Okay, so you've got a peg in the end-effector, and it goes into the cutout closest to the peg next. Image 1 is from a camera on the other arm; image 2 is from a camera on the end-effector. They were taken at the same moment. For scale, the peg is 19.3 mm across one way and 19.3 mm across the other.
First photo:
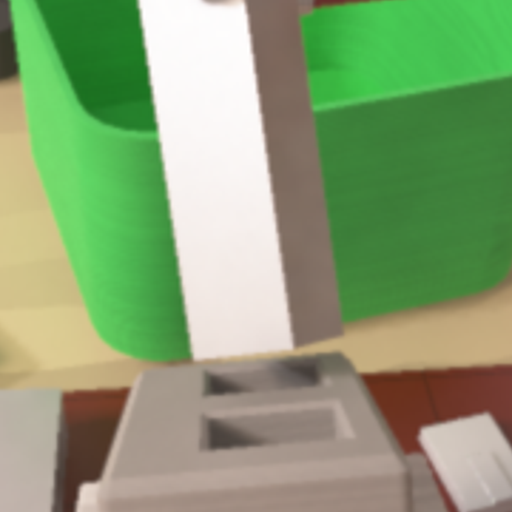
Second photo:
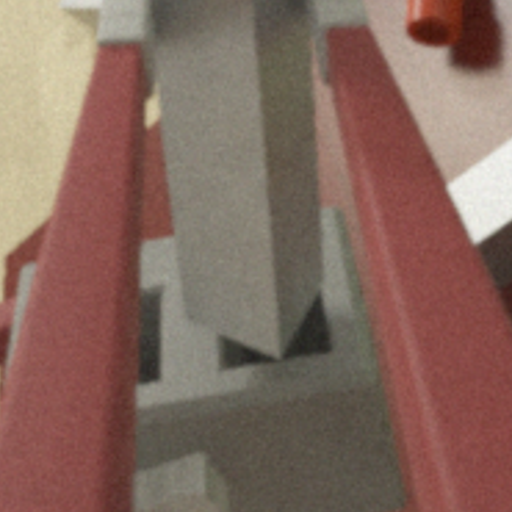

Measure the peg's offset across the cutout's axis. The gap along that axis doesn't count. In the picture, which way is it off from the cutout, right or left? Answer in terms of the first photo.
right

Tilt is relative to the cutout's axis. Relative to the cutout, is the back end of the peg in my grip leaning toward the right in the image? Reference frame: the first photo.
No

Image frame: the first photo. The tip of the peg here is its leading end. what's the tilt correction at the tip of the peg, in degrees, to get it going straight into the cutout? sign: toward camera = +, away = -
-8°

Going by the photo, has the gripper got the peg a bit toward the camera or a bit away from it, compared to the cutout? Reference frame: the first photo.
A bit toward the camera, 2 mm.
